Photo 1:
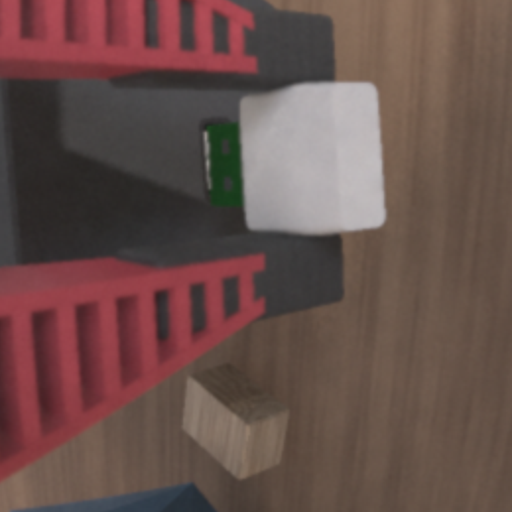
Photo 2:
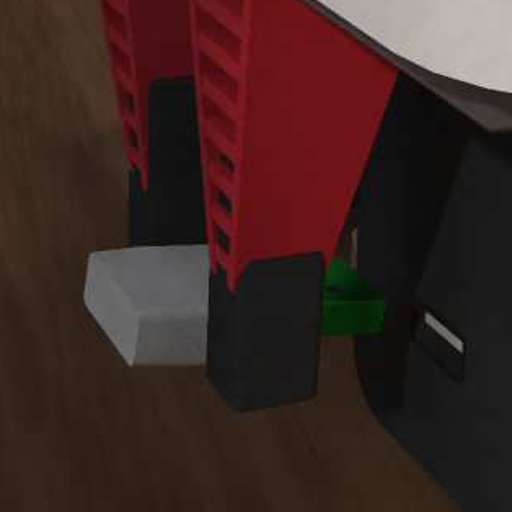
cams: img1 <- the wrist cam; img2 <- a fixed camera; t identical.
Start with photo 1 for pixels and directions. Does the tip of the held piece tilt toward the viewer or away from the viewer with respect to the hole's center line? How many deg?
away, 7°
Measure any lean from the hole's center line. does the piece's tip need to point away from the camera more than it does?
no
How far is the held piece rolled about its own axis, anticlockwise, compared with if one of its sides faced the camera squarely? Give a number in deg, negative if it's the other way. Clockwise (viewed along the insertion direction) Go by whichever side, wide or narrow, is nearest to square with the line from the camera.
-1
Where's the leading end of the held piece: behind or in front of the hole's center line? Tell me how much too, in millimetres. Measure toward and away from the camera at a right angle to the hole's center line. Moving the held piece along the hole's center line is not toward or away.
in front, 8 mm
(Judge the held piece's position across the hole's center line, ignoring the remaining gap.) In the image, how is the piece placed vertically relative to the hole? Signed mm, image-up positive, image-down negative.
-1 mm
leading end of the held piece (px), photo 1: (220, 165)
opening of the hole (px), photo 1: (218, 159)
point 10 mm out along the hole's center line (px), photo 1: (255, 158)
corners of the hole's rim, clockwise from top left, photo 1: (203, 123), (226, 122), (232, 194), (209, 198)
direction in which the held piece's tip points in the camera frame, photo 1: [-0.52, 0.11, 0.85]
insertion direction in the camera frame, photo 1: [-0.62, 0.07, 0.78]
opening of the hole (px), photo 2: (437, 339)
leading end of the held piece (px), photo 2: (361, 294)
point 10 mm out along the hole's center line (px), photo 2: (366, 351)
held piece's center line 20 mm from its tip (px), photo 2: (212, 302)
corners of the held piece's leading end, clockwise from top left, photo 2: (342, 257), (388, 299), (381, 333), (336, 290)
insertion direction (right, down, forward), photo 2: [0.90, -0.09, 0.42]
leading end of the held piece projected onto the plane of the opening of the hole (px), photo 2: (440, 282)
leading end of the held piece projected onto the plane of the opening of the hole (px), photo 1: (180, 165)
